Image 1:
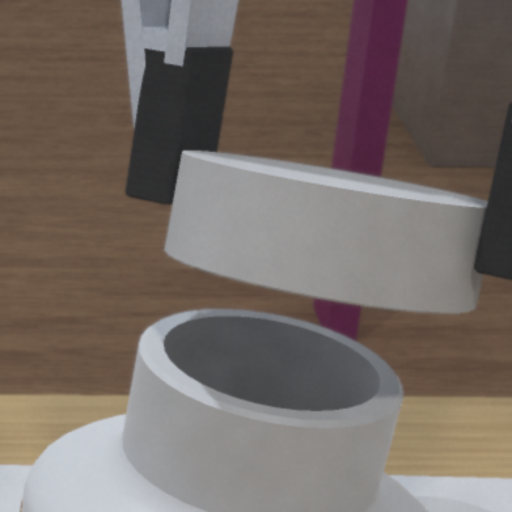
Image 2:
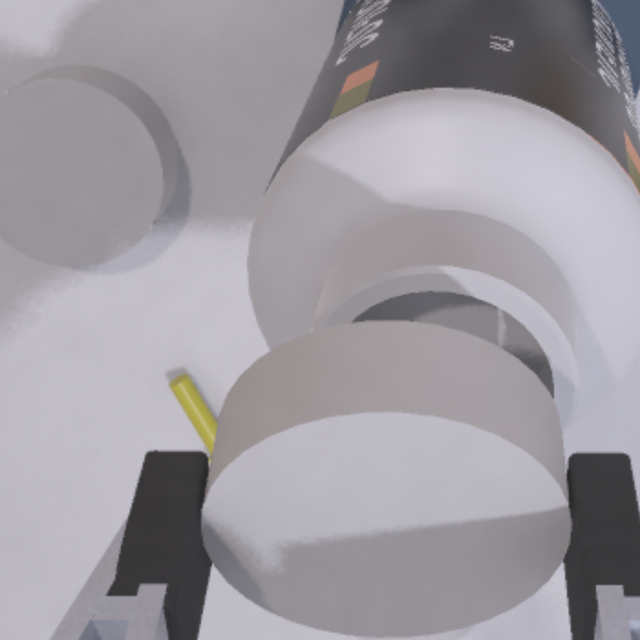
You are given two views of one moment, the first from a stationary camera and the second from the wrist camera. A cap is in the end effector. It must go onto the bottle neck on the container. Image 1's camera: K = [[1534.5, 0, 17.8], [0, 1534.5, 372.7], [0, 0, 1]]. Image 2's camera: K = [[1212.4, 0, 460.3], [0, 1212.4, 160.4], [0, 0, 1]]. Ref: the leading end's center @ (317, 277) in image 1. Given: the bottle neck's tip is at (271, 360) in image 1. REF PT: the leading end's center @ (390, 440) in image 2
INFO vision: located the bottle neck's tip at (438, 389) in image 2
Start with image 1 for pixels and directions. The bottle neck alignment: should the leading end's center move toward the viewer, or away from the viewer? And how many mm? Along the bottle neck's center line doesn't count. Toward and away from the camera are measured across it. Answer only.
4.6 mm away
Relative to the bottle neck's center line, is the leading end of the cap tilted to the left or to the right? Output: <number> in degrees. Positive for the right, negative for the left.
1
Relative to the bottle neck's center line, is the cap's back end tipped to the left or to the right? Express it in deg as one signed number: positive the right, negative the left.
-1
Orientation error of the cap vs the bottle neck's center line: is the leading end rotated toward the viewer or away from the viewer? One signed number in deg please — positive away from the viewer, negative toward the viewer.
-13
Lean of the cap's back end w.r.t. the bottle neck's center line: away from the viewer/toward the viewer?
away
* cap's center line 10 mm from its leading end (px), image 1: (331, 209)
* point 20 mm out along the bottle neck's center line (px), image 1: (298, 236)
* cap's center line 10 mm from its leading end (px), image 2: (388, 504)
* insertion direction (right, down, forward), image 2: [0.06, -0.43, 0.90]
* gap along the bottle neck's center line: 16.0 mm
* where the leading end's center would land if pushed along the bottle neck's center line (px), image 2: (403, 368)
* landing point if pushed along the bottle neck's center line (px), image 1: (294, 378)
